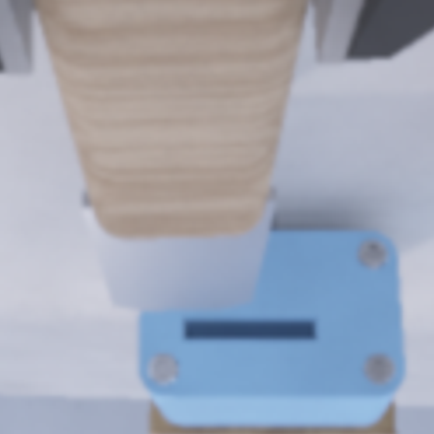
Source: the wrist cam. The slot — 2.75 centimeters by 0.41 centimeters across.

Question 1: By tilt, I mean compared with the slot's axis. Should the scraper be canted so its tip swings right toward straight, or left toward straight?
Right
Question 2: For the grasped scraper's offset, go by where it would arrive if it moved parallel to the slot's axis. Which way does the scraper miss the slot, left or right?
left
